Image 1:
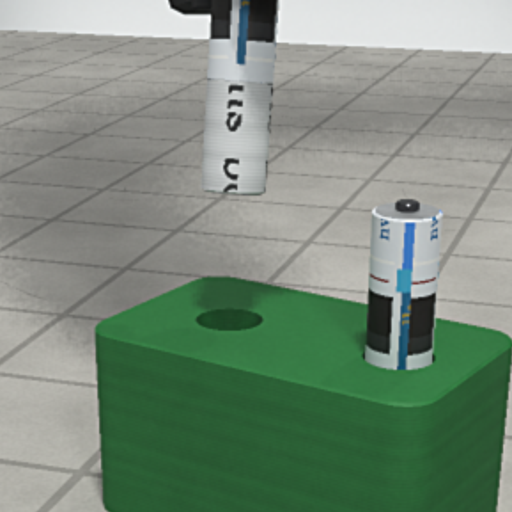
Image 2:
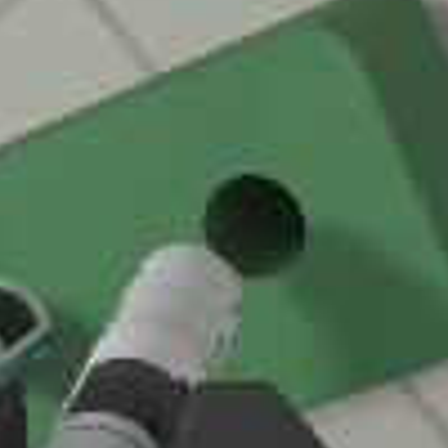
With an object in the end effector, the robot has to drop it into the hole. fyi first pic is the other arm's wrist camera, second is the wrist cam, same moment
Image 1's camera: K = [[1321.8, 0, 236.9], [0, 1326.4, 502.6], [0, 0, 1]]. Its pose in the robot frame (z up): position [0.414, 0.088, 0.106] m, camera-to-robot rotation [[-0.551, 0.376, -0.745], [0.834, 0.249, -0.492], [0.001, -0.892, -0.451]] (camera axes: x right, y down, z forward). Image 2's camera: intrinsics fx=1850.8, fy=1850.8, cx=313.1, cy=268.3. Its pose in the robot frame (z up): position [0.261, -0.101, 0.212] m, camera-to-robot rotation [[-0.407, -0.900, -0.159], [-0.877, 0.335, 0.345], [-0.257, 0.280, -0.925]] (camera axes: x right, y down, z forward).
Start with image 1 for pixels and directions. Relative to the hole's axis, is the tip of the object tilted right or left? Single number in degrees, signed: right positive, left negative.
-4
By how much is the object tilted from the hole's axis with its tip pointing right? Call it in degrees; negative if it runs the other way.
-4
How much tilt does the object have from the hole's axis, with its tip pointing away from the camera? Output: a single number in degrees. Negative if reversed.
-10
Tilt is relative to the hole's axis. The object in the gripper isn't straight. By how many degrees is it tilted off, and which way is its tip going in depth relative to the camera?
10°, tip toward the camera
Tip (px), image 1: (233, 192)
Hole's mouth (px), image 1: (229, 319)
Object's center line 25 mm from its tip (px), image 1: (243, 28)
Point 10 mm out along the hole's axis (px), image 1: (229, 261)
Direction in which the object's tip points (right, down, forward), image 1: [-0.07, 0.95, 0.30]
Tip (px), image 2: (188, 293)
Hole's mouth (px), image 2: (254, 227)
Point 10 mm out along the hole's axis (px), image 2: (225, 253)
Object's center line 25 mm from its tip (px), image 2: (125, 424)
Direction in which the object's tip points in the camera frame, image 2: [0.15, -0.42, 0.89]
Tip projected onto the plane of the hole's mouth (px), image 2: (253, 234)
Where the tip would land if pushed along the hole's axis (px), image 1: (233, 318)
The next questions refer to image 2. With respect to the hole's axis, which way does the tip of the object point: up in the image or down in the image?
Up
